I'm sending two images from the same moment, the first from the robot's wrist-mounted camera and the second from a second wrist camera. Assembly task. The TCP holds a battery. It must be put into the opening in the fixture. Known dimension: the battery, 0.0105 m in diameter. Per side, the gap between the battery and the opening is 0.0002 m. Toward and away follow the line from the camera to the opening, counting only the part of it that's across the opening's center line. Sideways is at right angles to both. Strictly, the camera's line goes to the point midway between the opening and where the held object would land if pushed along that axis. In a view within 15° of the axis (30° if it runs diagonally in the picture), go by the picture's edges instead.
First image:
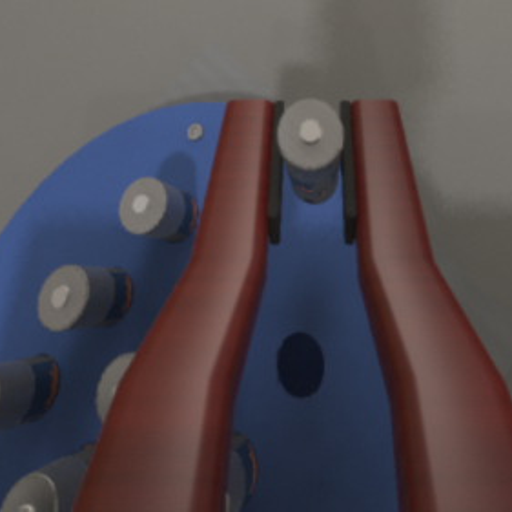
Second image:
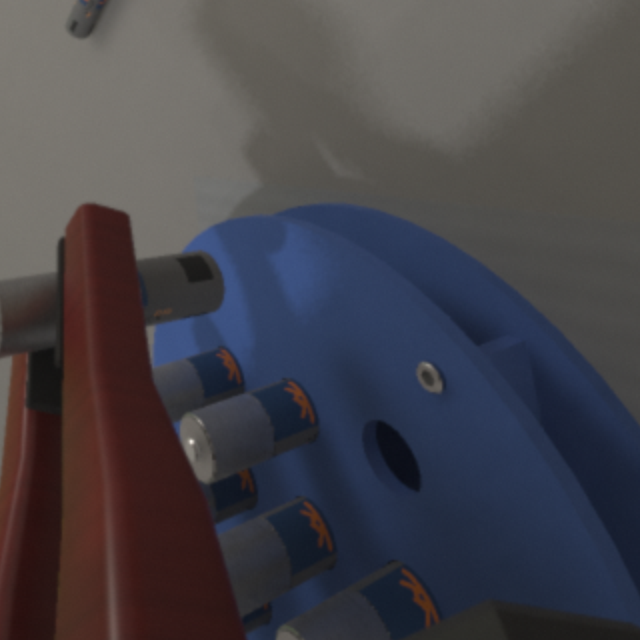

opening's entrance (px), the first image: (299, 365)
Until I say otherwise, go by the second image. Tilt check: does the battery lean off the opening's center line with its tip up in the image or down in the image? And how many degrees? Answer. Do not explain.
down, 1 degree
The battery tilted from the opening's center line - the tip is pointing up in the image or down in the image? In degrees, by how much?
down, 1 degree
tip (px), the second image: (206, 280)
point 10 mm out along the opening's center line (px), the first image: (292, 370)
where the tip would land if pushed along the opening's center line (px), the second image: (290, 260)
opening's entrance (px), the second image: (390, 458)
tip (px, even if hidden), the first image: (314, 176)
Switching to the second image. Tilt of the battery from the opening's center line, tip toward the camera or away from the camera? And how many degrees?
away, 5 degrees
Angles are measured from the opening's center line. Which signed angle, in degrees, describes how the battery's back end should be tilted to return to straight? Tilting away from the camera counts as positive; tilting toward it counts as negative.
+5°
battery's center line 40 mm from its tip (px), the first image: (310, 138)
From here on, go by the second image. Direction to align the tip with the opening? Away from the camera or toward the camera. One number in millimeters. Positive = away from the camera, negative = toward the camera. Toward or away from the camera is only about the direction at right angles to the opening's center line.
-2.4
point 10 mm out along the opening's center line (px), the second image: (348, 478)
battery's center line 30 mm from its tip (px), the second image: (65, 306)
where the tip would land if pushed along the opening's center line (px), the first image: (324, 190)
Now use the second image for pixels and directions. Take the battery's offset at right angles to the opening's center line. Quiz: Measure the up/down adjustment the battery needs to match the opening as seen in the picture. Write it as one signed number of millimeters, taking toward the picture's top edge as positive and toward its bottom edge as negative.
-32.7 mm
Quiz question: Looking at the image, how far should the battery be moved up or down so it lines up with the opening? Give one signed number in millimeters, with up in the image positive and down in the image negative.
-32.7 mm
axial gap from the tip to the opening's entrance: 21.2 mm
